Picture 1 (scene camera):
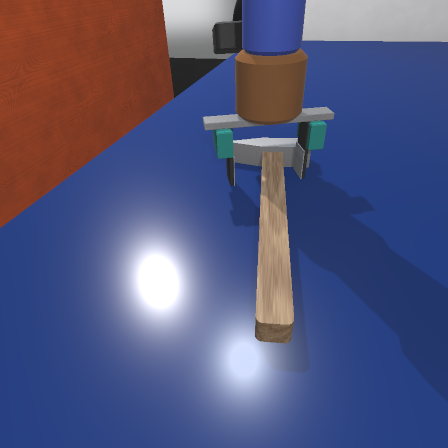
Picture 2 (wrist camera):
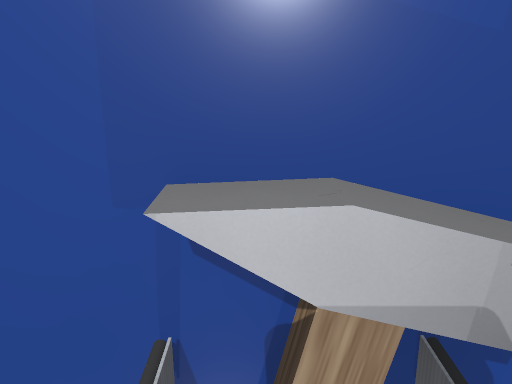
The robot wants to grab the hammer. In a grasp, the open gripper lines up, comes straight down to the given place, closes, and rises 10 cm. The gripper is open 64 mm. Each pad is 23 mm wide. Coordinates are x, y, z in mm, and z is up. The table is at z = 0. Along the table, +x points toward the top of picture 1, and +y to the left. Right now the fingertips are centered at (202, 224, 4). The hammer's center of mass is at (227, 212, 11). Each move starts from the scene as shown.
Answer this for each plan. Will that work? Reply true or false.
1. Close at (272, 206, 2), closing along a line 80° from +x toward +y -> false
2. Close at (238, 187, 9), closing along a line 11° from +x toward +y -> true
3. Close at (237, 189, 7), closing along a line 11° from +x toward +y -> true
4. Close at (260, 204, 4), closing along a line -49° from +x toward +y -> false
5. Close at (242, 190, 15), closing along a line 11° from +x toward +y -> true
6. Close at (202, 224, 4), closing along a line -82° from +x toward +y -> true
